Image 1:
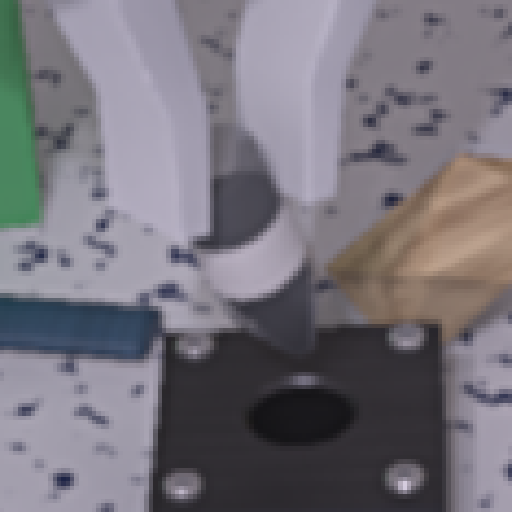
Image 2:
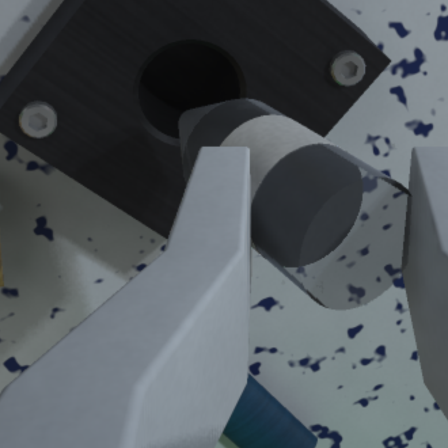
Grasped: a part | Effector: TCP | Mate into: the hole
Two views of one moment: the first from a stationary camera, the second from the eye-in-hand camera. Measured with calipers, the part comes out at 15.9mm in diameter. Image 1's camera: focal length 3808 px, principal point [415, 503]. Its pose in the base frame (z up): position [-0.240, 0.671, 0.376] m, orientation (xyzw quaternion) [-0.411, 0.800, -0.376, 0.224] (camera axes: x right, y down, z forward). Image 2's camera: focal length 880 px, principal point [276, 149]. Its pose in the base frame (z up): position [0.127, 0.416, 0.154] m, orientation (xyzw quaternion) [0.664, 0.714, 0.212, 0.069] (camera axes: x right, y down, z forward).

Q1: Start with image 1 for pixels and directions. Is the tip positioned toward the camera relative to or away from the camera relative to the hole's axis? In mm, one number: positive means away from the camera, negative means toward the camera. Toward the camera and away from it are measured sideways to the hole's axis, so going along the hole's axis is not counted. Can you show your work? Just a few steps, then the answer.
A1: Image 1: tip at [301, 346], hole at [301, 411]
Image 2: tip at [190, 122], hole at [190, 94]
Let g be the gap along the axis, d the offset away from image 1's camera, and s the offset to the right in image 1
s ≈ 0.9 mm
In image 1 it looks 10.0 mm out along the axis: 0.8 g + 0.6 d = 10.0
In image 2 it looks -1.0 mm across the axis (right is positive): -0.75 d - 0.66 s = -1.0
Solving: g = 12.1 mm, d = 0.5 mm
Answer: 0.5

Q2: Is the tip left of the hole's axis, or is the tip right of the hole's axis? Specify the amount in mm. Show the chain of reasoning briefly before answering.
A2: Tip at [301, 346], hole at [301, 411]
Gap along the axis ≈ 12.1 mm
Pushed straight in, it lands at [306, 408]
Its miss has a component of 5.9 px right
Scale that way ≈ 6.4 px/mm
Offset = 5.9 / 6.4 = 0.9 mm
Answer: 0.9 mm right

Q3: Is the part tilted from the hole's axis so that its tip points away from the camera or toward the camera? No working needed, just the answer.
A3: Away

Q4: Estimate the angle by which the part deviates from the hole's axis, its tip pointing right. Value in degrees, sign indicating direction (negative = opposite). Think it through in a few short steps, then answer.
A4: Tip at [301, 346]
30 mm back along its center line: [236, 221]
If it were straight, that would be at [287, 183]
The difference has a component of 53.8 px left
At about 6.72 px/mm, that's 53.8 / 6.72 = 8.0 mm
Its back end leans asin(8.0 / 30) = 15° that way, so its tip points right
Answer: 15

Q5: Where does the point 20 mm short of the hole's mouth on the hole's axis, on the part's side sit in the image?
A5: [292, 306]

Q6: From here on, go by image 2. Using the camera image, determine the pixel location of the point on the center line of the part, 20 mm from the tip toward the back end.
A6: [257, 169]

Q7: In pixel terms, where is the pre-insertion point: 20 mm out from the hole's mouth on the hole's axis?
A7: [203, 142]

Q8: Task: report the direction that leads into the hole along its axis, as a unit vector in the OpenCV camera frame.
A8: [-0.18, -0.39, 0.90]

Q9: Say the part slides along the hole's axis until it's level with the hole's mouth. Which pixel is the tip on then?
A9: [183, 94]

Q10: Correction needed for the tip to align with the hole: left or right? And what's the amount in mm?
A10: 1.0 mm right
